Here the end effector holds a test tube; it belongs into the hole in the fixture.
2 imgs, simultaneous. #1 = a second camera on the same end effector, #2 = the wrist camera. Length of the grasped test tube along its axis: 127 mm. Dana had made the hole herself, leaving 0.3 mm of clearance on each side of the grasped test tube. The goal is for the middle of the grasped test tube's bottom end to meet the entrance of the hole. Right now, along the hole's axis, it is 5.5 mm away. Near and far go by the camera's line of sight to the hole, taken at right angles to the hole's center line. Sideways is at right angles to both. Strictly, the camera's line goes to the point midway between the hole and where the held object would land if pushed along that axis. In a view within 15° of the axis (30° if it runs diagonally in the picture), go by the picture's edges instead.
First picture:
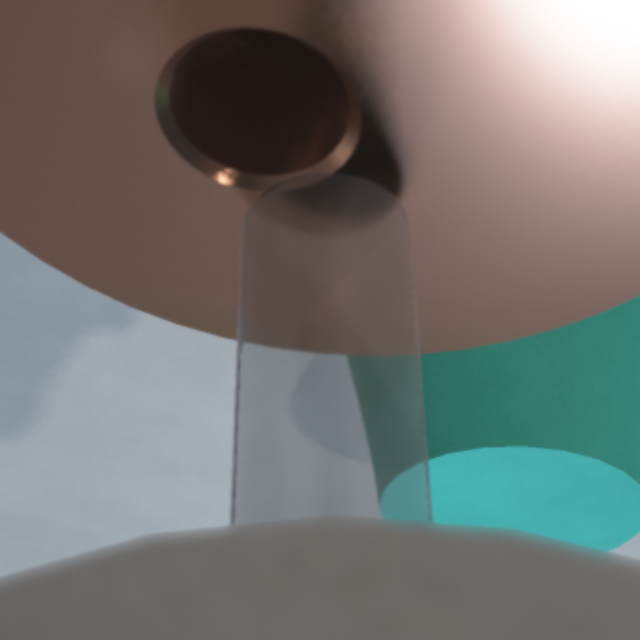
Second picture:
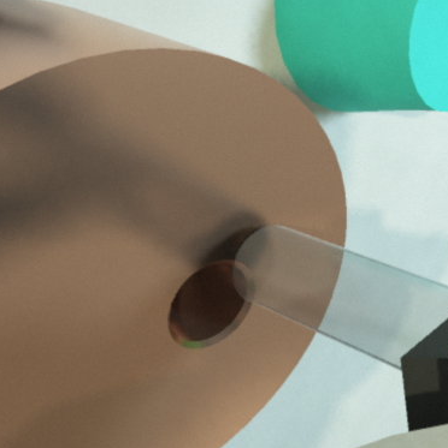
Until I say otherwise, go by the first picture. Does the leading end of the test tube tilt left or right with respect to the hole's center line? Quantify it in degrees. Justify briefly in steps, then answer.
Leading end at [325, 229]
30 mm back along its center line: [329, 433]
If it were straight, that would be at [302, 433]
The difference has a component of 26.9 px right
At about 9.06 px/mm, that's 26.9 / 9.06 = 3.0 mm
Its tail end leans asin(3.0 / 30) = 6° that way, so its leading end points left
Answer: Left, 6 degrees
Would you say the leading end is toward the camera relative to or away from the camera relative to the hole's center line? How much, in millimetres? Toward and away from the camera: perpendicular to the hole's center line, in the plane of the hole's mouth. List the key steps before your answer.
The first picture: leading end at [325, 229], hole at [257, 116]
The second picture: leading end at [266, 263], hole at [214, 304]
Let g be the gap along the axis, d the offset away from the first picture's camera, and s the offset to the right in the first picture
s ≈ 10.1 mm
In the first picture it looks 11.7 mm out along the axis: 0.67 g + 0.74 d - 0.04 s = 11.7
In the second picture it looks -15.3 mm across the axis (down is positive): -0.74 d - 0.67 s = -15.3
Solving: g = 5.3 mm, d = 11.5 mm
Answer: Away, 11.5 mm
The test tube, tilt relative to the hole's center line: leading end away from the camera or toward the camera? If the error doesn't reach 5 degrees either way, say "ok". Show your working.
If it were straight, the test tube would be seen about 48° from end-on
It's seen about 47° from end-on
Its tail end leans 48 - 47 = 1° toward the camera, so its leading end points away from the camera
Answer: ok
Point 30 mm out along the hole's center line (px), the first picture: [222, 318]
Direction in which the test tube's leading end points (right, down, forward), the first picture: [0.00, -0.85, 0.52]
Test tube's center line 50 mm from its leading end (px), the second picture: [413, 323]
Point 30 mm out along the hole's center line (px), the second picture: [296, 352]
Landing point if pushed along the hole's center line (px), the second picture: [252, 255]
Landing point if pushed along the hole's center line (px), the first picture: [329, 197]
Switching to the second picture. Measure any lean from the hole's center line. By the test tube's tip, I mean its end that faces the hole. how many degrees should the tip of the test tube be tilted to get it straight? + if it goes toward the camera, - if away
+5°
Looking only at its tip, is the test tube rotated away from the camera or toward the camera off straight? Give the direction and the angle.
Away from the camera, 5°
